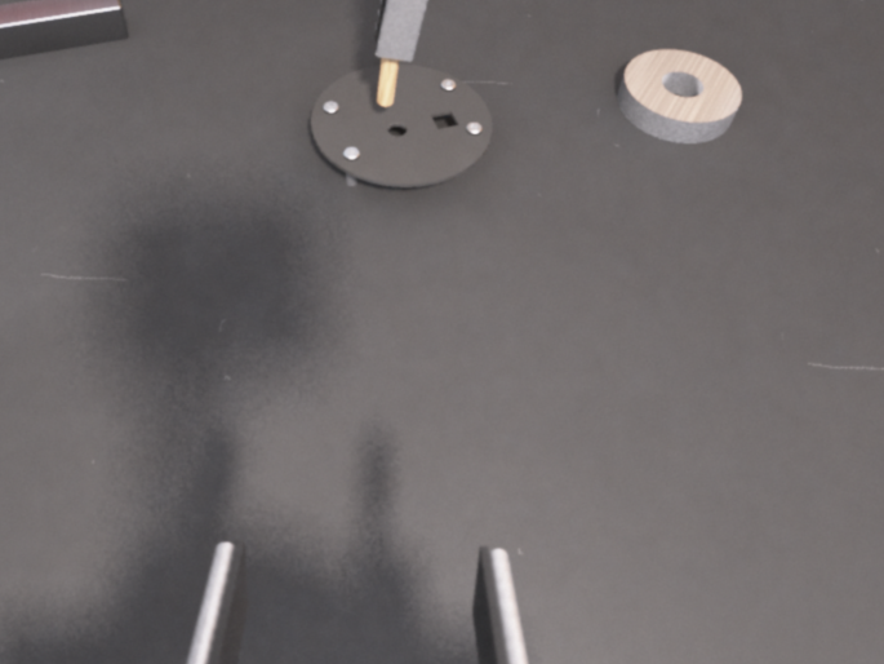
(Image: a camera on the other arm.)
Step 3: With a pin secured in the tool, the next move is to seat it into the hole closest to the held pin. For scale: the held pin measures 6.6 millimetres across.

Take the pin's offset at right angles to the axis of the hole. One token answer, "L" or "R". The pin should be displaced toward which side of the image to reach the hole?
R

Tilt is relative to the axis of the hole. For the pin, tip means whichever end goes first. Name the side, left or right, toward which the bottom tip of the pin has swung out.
left

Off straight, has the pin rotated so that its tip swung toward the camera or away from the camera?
Away from the camera

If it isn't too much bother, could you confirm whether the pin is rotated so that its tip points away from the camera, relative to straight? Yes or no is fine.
Yes
